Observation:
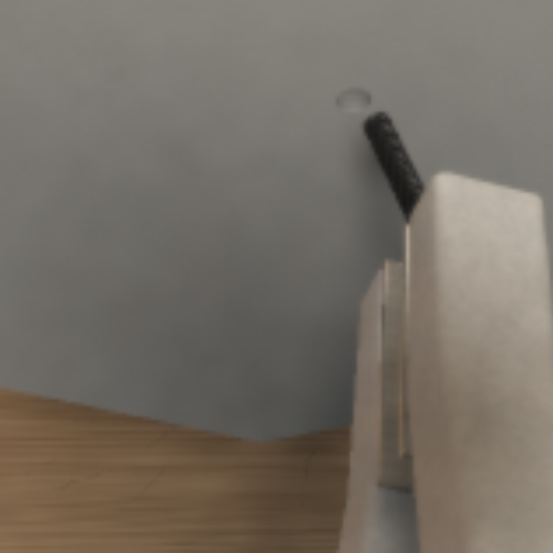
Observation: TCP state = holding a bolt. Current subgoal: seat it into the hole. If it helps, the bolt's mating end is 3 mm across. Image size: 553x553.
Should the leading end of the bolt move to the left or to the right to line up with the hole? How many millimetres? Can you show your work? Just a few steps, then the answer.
Leading end at (376, 122), hole at (353, 100)
Gap along the axis ≈ 4.1 mm
Pushed straight in, it lands at (372, 91)
Its miss has a component of 19.6 px to the right
Scale that way ≈ 9.91 px/mm
Offset = 19.6 / 9.91 = 2.0 mm
So: left, 2.0 mm
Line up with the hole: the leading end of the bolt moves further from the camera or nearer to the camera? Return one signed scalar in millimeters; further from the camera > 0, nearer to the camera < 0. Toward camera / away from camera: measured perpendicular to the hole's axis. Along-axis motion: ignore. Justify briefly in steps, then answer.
Leading end at (376, 122), hole at (353, 100)
Gap along the axis ≈ 4.1 mm
Pushed straight in, it lands at (372, 91)
Its miss has a component of 7.4 px nearer to the camera
Scale that way ≈ 6.6 px/mm
Offset = 7.4 / 6.6 = 1.1 mm
So: 1.1
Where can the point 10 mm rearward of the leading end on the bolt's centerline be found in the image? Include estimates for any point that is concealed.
(410, 193)
